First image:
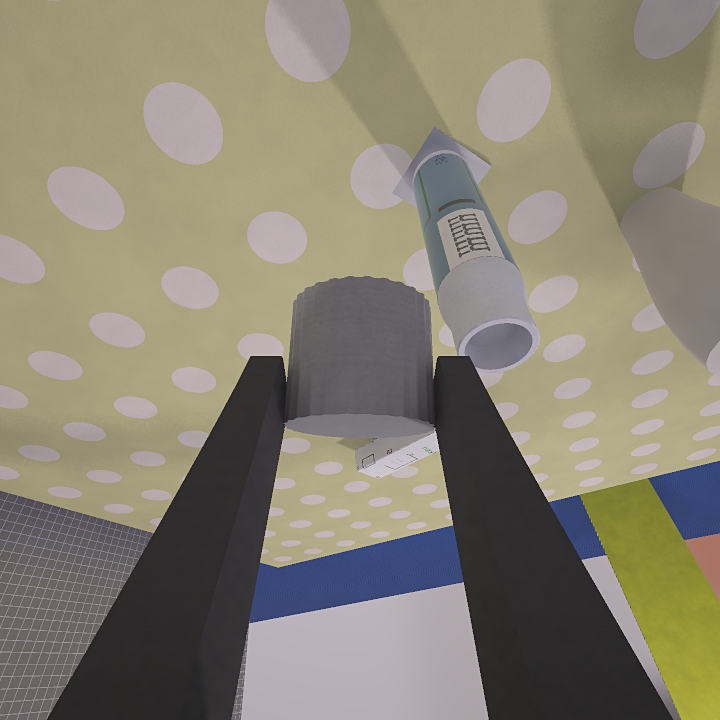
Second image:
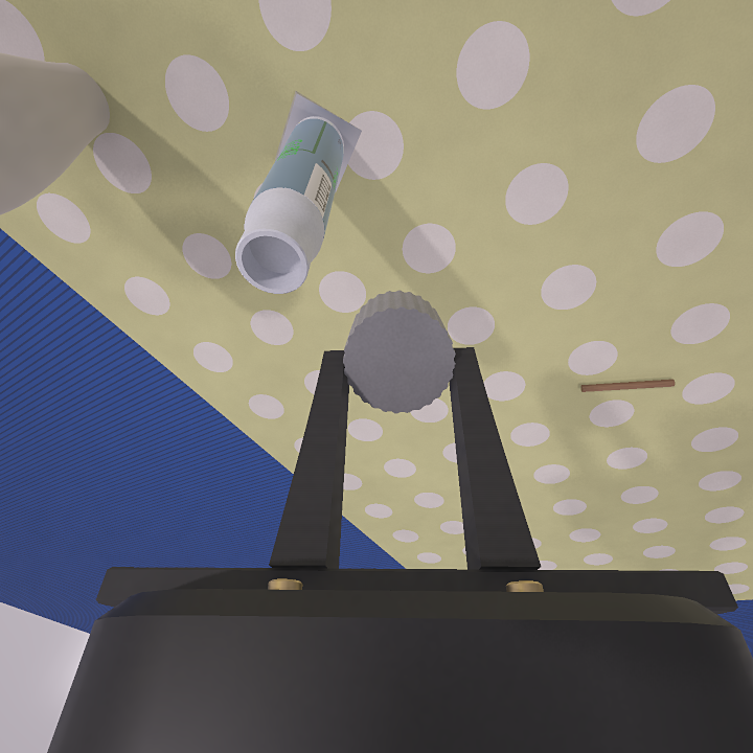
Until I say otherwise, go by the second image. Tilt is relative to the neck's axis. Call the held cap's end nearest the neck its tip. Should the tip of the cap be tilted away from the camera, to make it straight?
No
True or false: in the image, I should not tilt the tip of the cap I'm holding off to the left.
False
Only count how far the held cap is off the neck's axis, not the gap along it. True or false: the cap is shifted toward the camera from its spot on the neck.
False
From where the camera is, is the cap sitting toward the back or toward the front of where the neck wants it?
back
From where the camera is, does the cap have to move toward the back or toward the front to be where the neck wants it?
front
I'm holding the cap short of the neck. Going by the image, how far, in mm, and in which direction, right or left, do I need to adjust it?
38.6 mm, left
